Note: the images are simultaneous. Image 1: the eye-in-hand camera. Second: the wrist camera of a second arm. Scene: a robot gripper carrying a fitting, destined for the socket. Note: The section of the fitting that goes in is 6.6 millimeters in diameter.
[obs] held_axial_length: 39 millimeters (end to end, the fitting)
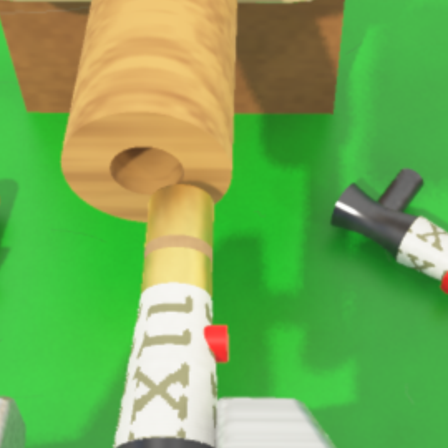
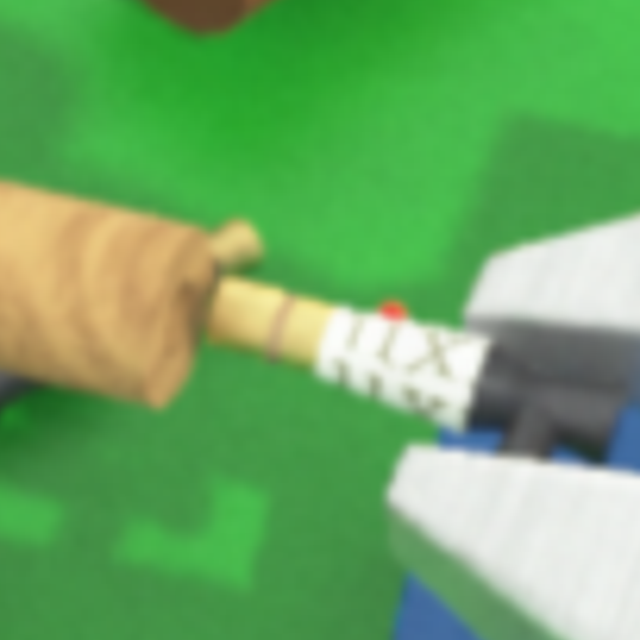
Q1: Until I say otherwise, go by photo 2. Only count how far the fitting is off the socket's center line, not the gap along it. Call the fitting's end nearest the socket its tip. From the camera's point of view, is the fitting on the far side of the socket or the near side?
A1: The far side
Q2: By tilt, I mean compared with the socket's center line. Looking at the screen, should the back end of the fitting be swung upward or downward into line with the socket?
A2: upward
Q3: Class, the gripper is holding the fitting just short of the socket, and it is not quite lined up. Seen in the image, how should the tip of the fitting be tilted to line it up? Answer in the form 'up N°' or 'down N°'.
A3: down 3.0°
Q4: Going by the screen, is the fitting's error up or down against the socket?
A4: The error is up on the screen.
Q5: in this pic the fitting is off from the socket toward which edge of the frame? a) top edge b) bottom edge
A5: a
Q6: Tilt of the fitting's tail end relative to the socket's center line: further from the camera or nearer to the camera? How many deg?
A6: Further, 4.3°
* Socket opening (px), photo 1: (147, 171)
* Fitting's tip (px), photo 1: (181, 201)
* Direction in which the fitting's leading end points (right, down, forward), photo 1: [-0.01, -0.83, 0.55]
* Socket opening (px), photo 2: (178, 317)
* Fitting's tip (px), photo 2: (218, 310)
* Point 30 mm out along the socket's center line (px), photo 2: (486, 390)
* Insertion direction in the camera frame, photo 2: [-0.97, -0.22, 0.10]
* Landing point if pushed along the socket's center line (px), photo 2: (194, 304)
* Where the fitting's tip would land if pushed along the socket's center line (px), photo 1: (183, 183)
